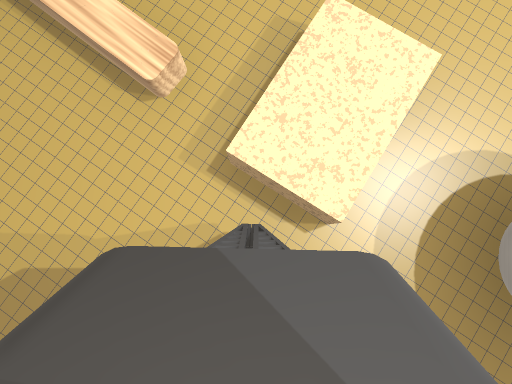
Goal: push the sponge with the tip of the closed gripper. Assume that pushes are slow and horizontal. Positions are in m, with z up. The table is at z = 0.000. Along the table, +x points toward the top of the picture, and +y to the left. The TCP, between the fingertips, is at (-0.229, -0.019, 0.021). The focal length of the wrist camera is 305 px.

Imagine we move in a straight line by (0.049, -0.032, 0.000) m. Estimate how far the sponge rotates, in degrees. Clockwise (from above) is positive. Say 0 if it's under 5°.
0

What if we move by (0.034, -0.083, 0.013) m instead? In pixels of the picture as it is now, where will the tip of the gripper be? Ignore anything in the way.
(421, 168)

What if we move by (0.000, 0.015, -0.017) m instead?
(225, 237)

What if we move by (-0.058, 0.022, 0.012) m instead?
(201, 369)

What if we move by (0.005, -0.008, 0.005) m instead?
(267, 228)
